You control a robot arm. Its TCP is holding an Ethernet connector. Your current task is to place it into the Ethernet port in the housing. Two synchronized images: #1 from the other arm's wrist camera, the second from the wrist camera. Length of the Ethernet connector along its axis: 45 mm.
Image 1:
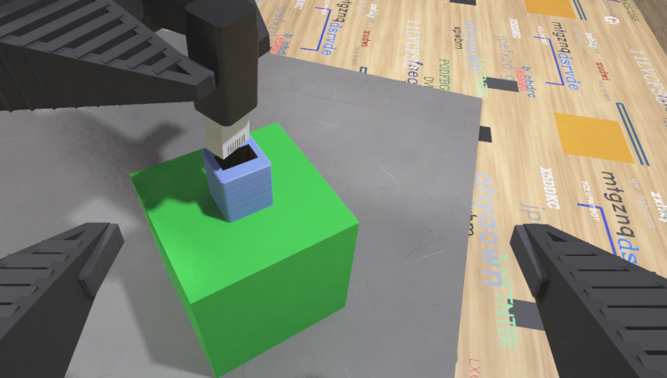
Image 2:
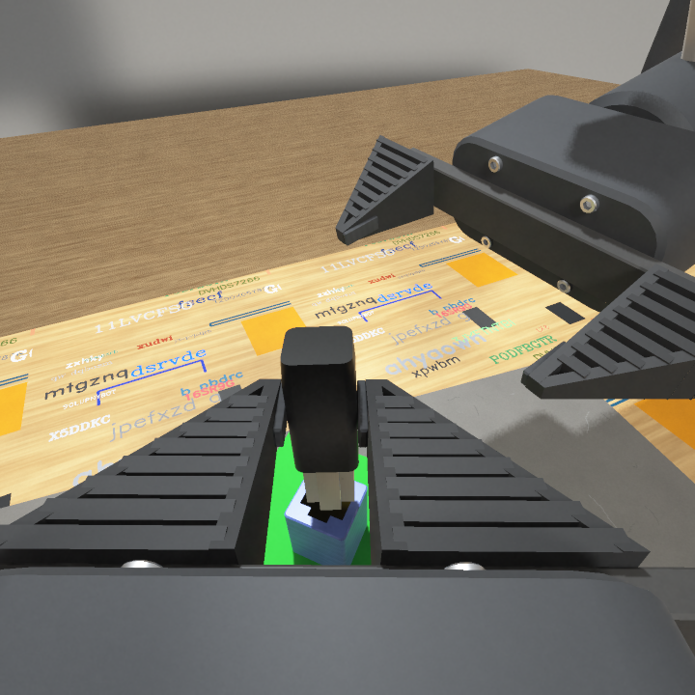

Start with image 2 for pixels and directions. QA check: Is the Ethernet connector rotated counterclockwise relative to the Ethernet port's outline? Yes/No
Yes
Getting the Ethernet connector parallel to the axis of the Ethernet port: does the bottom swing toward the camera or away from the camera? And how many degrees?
Away, 5°
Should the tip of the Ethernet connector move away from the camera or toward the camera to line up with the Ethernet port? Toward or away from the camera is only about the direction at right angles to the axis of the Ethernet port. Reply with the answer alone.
Away
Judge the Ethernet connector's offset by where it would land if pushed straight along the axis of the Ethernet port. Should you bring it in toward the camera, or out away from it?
Out away from it
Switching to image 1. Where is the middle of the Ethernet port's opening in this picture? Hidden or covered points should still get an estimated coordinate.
[236, 157]
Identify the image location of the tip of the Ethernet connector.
[228, 144]
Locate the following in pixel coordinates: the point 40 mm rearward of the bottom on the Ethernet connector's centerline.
[222, 26]
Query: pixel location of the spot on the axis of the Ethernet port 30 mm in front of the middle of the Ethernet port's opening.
[225, 77]
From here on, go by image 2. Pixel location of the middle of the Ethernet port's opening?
[326, 499]
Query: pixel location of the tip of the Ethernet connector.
[331, 490]
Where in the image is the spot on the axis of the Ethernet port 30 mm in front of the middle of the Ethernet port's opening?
[319, 425]
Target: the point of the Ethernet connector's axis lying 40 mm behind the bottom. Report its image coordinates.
[319, 364]
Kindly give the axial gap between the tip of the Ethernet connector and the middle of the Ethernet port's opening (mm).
6.0 mm
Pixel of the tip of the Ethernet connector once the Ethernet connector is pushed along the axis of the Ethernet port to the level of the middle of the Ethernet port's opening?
[332, 503]
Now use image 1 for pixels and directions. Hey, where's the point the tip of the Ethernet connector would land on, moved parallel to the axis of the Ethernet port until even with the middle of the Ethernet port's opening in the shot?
[230, 158]
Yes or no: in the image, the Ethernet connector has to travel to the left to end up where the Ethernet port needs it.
No
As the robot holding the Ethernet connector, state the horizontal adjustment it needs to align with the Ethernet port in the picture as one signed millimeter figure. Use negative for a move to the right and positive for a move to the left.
-1.8 mm
